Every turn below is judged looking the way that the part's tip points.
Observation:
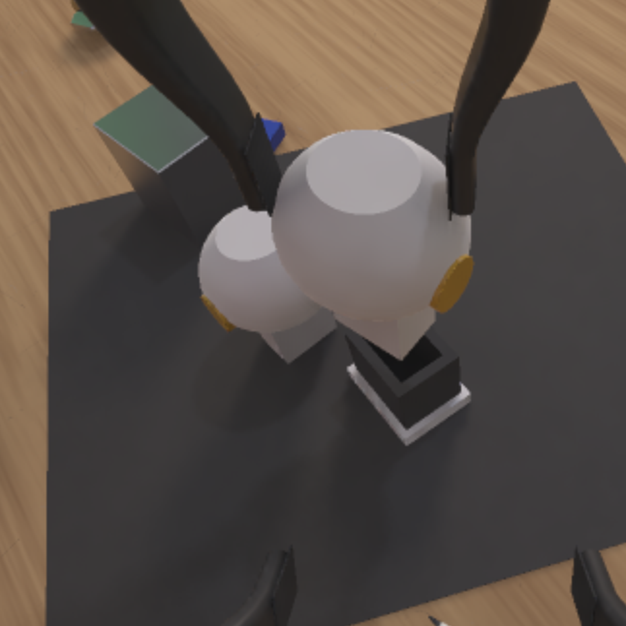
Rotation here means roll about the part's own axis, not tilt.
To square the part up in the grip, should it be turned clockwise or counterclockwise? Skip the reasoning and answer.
counterclockwise
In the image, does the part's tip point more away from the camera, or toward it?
away
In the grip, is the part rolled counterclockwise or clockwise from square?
clockwise
